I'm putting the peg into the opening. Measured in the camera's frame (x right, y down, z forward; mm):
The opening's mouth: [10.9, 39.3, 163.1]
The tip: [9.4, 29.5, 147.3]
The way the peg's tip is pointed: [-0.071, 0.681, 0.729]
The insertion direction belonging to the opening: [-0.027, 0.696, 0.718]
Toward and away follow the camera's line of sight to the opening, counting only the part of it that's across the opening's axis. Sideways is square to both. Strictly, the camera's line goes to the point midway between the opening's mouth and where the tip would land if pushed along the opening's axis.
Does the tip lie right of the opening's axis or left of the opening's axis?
left

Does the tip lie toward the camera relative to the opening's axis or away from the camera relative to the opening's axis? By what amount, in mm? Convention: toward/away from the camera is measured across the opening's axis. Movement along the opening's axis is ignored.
toward, 4 mm

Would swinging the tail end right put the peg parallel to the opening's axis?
no

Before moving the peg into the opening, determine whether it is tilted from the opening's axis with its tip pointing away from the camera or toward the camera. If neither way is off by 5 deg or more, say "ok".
ok
